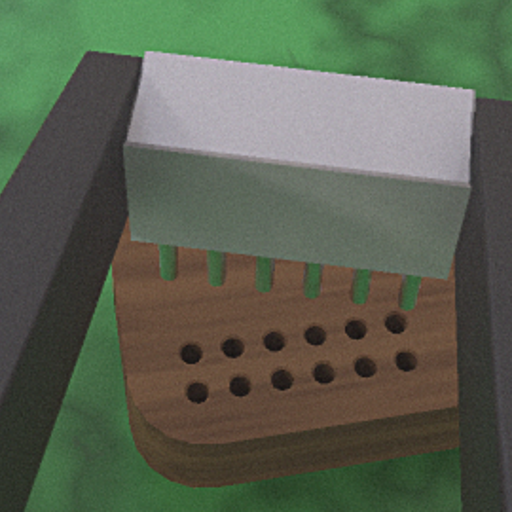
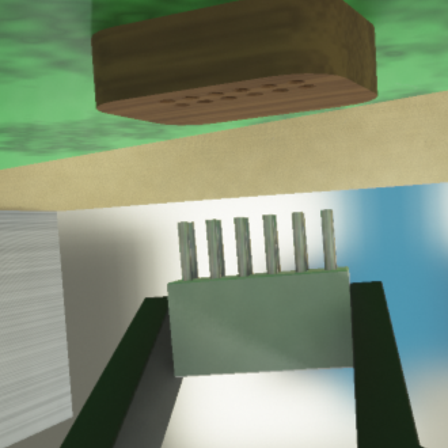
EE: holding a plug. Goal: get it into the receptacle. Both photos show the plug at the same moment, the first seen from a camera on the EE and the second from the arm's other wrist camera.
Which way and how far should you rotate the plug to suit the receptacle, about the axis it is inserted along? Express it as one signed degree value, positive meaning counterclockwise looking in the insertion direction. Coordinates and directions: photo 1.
+18°

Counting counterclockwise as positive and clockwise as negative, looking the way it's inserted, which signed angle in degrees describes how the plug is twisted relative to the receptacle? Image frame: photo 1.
-18°

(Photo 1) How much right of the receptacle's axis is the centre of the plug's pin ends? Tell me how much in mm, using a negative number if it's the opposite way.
-2.5

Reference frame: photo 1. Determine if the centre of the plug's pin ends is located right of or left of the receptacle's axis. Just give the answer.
left

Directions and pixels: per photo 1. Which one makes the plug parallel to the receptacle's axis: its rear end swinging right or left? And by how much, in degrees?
right, 1°

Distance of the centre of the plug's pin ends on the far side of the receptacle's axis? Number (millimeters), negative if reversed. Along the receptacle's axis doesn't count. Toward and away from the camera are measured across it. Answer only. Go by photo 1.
-0.9

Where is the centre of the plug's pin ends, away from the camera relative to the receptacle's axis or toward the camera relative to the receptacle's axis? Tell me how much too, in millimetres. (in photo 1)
toward, 0.9 mm

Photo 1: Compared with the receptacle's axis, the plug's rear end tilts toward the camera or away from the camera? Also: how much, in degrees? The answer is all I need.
0°
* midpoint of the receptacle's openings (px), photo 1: (299, 356)
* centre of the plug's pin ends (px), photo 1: (290, 266)
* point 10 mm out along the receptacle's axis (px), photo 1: (305, 315)
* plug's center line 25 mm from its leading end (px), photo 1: (302, 129)
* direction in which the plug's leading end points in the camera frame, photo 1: [-0.05, 0.63, 0.77]
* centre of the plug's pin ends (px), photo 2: (255, 215)
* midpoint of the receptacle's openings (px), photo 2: (235, 94)
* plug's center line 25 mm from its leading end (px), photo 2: (266, 354)
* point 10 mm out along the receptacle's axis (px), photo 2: (238, 151)
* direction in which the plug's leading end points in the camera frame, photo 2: [-0.08, -1.00, -0.06]
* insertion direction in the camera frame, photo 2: [-0.06, -1.00, -0.07]
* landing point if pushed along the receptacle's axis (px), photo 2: (248, 92)
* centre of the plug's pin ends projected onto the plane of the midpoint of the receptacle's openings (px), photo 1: (278, 360)
